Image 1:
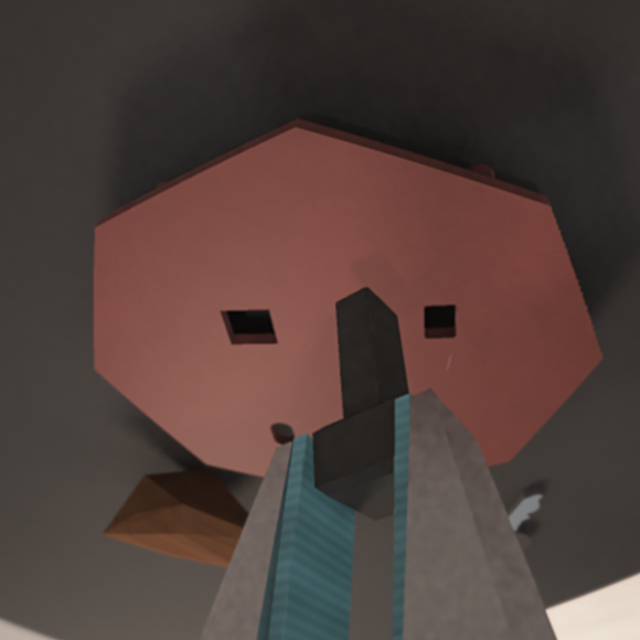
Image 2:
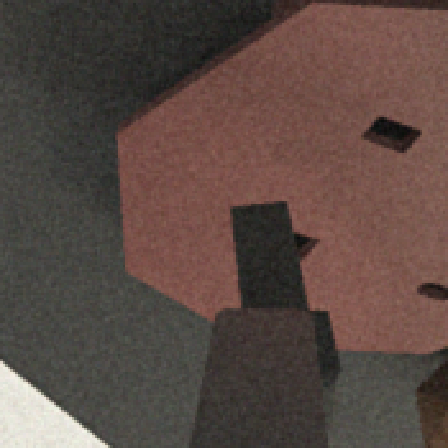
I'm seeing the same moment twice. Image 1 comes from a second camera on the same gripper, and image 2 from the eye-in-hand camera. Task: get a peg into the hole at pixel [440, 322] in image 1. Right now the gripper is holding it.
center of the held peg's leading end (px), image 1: [367, 310]
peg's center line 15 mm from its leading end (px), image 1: [377, 404]
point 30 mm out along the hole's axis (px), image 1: [449, 478]
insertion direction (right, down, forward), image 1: [0.02, -0.68, 0.74]
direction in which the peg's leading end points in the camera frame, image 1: [-0.09, -0.71, 0.70]
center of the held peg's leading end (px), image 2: [259, 216]
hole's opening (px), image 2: [392, 135]
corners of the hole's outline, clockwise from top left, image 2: [379, 115], [424, 132], [403, 153], [359, 137]
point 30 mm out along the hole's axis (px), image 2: [435, 317]
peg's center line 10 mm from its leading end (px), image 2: [269, 276]
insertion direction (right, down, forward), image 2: [0.01, -0.63, 0.78]
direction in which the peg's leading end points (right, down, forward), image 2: [-0.09, -0.57, 0.82]
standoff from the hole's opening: 14.3 mm
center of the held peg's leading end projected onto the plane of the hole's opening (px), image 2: [257, 141]
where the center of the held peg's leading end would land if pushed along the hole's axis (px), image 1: [370, 242]
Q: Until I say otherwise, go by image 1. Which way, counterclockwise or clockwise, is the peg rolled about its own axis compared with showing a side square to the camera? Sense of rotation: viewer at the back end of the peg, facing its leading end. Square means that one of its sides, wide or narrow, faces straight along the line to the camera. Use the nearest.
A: counterclockwise
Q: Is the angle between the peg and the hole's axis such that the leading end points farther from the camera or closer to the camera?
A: closer
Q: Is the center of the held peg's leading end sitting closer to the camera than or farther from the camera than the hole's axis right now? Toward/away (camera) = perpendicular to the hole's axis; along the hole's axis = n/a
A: closer
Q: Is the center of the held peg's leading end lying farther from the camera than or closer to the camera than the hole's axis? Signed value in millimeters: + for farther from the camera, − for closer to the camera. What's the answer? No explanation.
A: -17.6
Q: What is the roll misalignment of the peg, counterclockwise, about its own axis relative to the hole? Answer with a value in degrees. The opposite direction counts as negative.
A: 29
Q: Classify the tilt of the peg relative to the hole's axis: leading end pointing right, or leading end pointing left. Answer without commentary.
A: left
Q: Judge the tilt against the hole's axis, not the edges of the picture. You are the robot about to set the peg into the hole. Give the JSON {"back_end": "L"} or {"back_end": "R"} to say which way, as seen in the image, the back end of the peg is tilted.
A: {"back_end": "R"}
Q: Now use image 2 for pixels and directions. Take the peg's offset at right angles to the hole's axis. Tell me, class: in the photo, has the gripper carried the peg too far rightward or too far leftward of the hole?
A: It has carried it too far leftward.
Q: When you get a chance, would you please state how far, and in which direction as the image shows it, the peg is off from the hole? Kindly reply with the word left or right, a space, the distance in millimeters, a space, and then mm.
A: left 20.6 mm
